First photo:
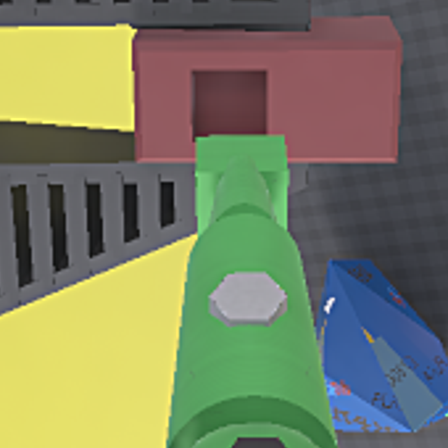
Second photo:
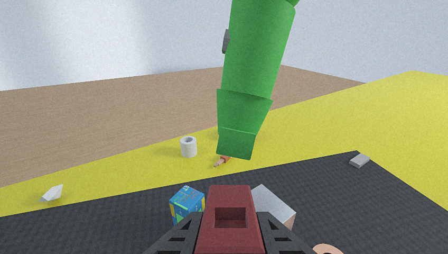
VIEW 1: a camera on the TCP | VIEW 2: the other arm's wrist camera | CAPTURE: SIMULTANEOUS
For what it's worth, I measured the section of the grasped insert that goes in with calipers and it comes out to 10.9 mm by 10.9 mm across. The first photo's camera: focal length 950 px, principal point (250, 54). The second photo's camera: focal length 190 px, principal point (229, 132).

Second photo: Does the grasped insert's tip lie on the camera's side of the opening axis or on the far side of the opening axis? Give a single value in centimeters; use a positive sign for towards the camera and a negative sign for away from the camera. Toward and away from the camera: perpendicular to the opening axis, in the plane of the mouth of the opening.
-0.20
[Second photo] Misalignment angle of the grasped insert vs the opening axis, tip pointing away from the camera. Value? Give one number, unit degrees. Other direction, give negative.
-2
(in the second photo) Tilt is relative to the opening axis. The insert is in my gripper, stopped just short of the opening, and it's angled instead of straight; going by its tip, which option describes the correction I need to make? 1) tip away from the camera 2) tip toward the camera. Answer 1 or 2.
1
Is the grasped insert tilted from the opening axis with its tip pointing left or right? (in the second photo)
Left
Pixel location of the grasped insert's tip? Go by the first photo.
(240, 169)
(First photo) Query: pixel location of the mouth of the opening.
(229, 106)
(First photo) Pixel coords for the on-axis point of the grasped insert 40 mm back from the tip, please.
(250, 424)
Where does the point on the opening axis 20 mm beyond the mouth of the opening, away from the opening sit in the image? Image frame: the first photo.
(225, 157)
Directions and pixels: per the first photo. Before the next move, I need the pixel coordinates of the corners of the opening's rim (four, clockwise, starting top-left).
(190, 69), (267, 69), (267, 142), (192, 142)
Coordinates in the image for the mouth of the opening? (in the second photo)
(230, 216)
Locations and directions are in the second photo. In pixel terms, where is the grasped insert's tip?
(232, 153)
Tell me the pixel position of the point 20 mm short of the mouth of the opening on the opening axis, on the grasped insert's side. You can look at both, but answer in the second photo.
(230, 161)
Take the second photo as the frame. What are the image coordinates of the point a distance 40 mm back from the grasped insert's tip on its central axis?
(259, 27)
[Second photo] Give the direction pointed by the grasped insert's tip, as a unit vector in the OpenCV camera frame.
[-0.20, 0.97, 0.14]
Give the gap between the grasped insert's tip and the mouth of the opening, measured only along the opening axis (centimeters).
2.22 cm
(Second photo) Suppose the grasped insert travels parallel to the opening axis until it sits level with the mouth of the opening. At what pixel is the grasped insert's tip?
(232, 213)
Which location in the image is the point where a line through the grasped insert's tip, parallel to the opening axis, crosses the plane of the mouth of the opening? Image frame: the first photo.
(242, 111)
